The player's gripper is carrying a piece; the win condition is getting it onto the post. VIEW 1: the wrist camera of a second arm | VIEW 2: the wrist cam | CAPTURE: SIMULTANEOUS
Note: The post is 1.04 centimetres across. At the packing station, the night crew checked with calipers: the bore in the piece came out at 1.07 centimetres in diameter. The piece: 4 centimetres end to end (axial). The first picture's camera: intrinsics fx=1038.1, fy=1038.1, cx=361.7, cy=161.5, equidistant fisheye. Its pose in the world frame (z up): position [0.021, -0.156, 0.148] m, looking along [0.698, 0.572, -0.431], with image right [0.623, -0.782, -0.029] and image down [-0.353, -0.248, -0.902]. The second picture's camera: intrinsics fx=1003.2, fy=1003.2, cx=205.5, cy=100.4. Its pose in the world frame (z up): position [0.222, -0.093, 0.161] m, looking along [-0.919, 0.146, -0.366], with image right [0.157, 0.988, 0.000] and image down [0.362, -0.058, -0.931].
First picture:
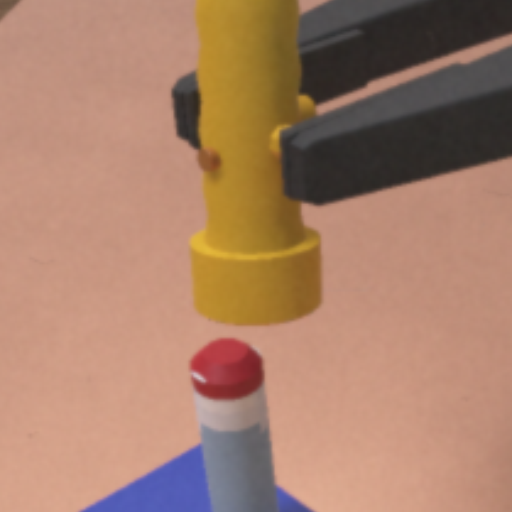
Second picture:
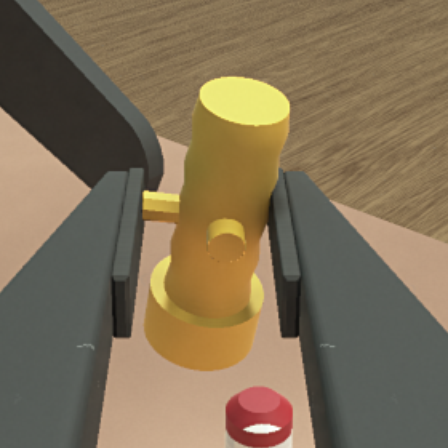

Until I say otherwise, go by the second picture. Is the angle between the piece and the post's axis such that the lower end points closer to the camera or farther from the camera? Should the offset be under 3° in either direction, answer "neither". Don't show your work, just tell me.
Farther
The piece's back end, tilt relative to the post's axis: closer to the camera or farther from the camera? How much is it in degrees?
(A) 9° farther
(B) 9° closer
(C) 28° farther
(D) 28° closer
B
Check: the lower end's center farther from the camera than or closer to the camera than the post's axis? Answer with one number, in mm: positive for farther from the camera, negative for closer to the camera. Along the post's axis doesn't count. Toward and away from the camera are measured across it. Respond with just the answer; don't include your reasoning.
-0.3
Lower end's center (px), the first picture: [258, 302]
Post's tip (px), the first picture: [224, 350]
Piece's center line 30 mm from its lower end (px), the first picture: [248, 68]
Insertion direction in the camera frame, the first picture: [0.03, 0.90, 0.43]
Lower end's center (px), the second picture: [198, 330]
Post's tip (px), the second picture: [259, 399]
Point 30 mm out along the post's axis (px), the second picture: [263, 225]
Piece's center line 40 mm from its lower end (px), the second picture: [244, 101]
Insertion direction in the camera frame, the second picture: [0.00, 0.93, 0.37]
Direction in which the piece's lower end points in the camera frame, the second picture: [-0.15, 0.85, 0.51]
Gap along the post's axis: 12.4 mm
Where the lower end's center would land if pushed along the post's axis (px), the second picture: [198, 399]
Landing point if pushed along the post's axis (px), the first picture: [265, 380]
